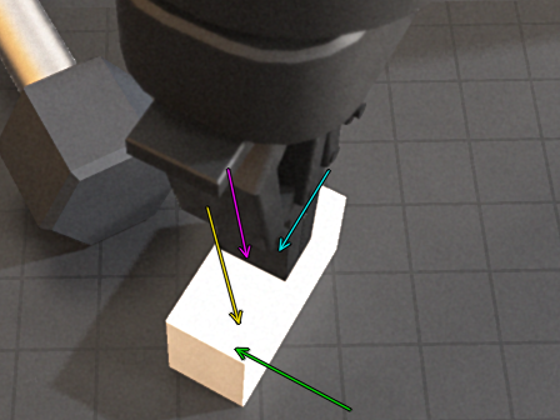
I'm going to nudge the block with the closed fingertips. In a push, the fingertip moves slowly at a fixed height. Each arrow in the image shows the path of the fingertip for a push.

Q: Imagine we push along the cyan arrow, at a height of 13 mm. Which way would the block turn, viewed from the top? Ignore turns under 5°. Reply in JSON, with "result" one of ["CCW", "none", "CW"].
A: {"result": "none"}
